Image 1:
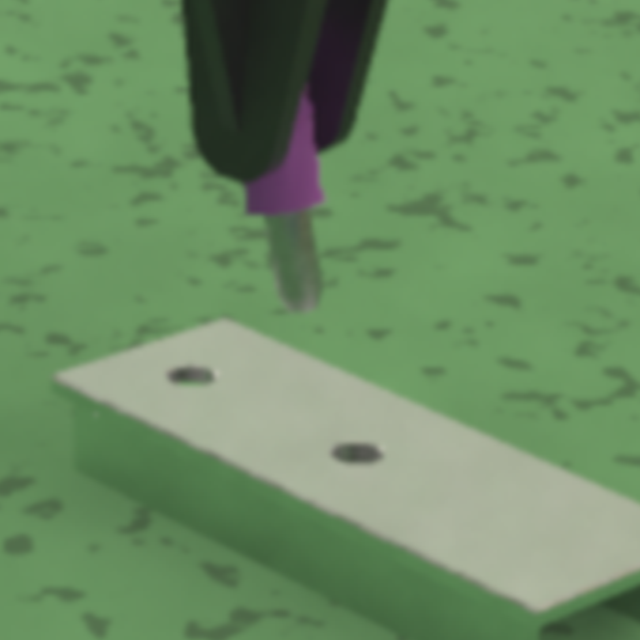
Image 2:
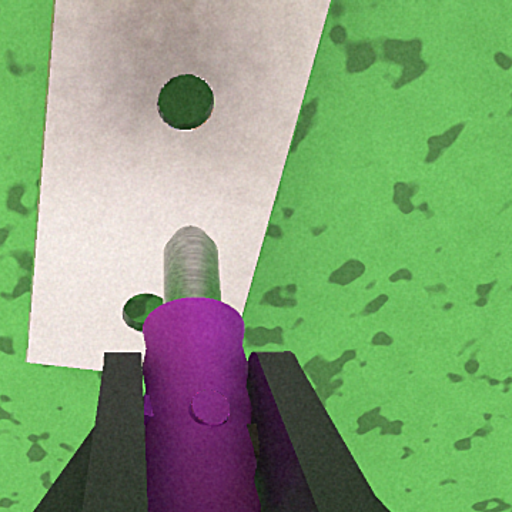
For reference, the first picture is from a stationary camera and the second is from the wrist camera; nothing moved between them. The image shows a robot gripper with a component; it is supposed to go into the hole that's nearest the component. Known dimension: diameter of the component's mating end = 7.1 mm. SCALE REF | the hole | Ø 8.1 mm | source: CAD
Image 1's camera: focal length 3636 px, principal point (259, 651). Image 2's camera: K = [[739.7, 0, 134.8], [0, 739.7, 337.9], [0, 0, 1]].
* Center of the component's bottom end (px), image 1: (303, 309)
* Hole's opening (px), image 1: (357, 453)
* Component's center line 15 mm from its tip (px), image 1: (286, 210)
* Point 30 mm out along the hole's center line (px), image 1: (365, 264)
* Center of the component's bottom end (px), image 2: (189, 237)
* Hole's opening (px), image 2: (185, 103)
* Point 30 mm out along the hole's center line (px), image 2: (201, 192)
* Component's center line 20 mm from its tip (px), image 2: (194, 360)
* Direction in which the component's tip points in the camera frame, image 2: [0.02, -0.79, 0.61]
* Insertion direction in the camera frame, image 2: [0.00, -0.59, 0.81]
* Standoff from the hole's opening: 19.8 mm
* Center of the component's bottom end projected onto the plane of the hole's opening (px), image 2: (181, 175)
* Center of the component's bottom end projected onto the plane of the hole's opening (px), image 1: (299, 431)
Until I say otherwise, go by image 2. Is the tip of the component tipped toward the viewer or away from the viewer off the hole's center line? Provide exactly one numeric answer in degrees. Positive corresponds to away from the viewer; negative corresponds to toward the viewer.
-15.9
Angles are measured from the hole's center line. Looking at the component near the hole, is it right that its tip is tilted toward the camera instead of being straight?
Yes
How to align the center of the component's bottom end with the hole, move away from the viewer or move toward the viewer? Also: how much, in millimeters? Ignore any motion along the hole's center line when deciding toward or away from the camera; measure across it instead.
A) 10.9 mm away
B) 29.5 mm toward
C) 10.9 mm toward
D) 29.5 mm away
C
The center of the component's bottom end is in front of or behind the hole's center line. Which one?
Behind
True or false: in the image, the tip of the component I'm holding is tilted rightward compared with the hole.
True
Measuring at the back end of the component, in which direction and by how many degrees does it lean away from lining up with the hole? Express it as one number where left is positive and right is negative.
+4.2°
